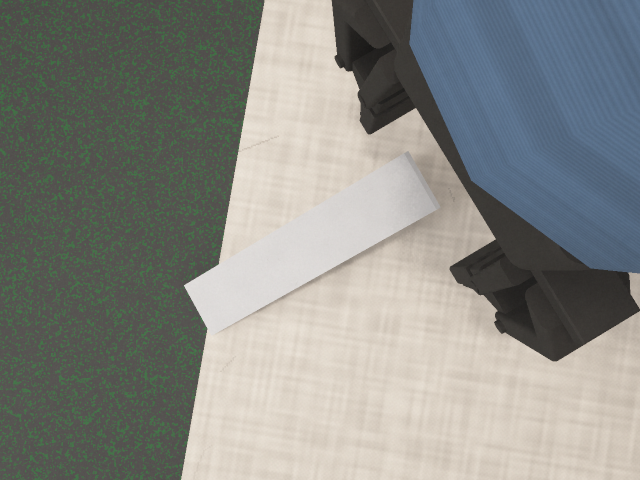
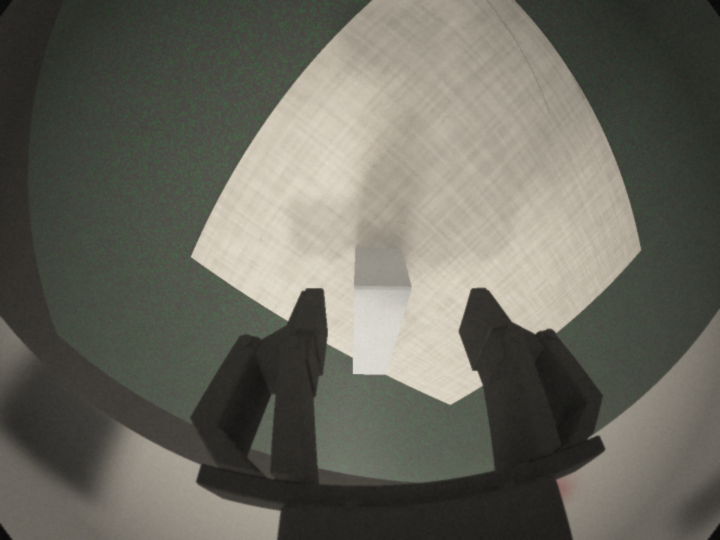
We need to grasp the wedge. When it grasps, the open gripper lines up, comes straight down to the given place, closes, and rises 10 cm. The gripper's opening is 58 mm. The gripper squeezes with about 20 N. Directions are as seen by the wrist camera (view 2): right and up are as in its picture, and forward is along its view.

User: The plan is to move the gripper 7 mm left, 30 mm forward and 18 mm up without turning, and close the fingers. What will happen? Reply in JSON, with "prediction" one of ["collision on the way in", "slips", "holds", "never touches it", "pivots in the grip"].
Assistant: {"prediction": "holds"}
